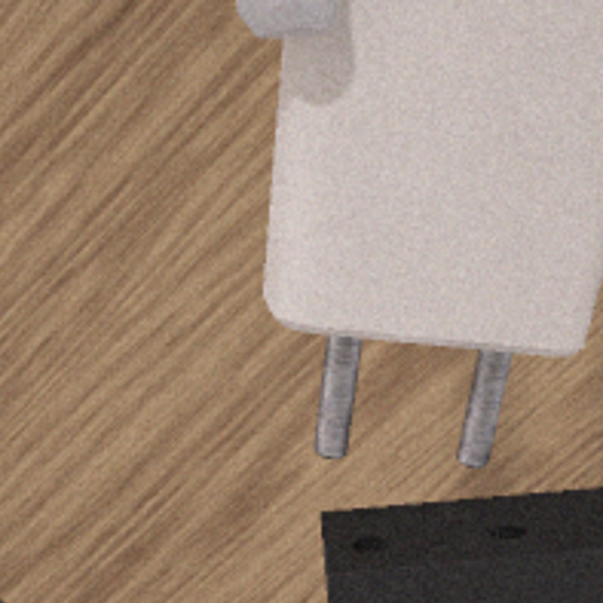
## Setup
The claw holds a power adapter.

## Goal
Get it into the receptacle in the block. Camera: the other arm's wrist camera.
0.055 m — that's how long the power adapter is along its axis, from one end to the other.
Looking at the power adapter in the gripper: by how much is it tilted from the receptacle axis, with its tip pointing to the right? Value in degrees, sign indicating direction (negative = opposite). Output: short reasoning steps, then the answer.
Tip at (402, 458)
30 mm back along its center line: (445, 204)
If it were straight, that would be at (391, 198)
The difference has a component of 54.4 px to the right
At about 8.91 px/mm, that's 54.4 / 8.91 = 6.1 mm
Its tail end leans asin(6.1 / 30) = 12° that way, so its tip points to the left
Final answer: -12
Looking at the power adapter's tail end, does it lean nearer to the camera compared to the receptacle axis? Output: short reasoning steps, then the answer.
If it were straight, the power adapter would be seen about 72° from end-on
It's seen about 69° from end-on
Its tail end leans 72 - 69 = 3° nearer to the camera, so its tip points further from the camera
Final answer: yes
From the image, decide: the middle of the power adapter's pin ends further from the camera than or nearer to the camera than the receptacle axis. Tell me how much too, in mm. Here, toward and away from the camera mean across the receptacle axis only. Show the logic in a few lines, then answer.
Tip at (402, 458), receptacle at (439, 538)
Gap along the axis ≈ 11.6 mm
Pushed straight in, it lands at (405, 543)
Its miss has a component of 3.5 px nearer to the camera
Scale that way ≈ 2.91 px/mm
Offset = 3.5 / 2.91 = 1.2 mm
Final answer: 1.2 mm nearer
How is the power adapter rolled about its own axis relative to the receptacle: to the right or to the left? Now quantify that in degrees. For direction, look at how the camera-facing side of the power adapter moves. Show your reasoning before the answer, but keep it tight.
Across its tip, its midline runs from (313, 452) to (486, 464)
Matched to the receptacle, that would run from (312, 448) to (488, 468)
So it's rolled about 6° to the right
Final answer: 6° right
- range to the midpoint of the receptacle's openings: 14.3 cm
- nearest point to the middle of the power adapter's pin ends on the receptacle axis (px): (437, 454)
